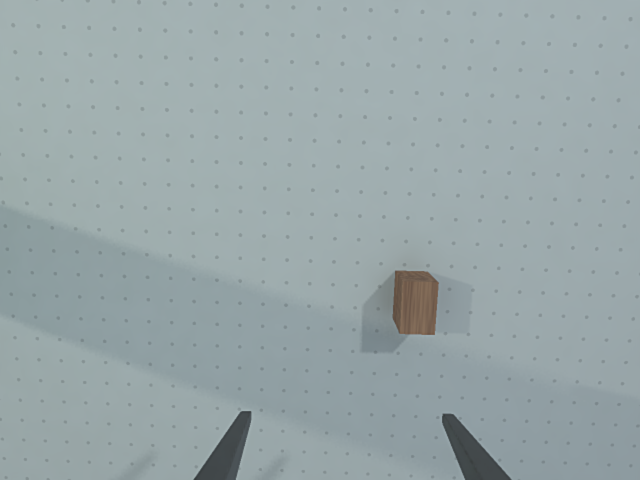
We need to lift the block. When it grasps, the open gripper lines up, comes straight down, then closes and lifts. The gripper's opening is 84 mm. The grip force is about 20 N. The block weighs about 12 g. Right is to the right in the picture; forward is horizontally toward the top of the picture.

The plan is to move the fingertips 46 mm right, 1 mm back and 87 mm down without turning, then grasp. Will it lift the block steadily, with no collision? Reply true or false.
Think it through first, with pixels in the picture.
Open fingertips: (346, 339) and (476, 341)
Their height above the table: 16 mm
Way in: clear.
Between the pads: nothing. They close 6 mm to the side of it.
Answer: false

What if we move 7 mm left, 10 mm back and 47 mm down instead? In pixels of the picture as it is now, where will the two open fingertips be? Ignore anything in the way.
(254, 383) and (405, 385)

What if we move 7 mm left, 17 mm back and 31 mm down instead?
(248, 411) and (410, 413)

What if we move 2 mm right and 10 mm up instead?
(253, 428) and (454, 431)
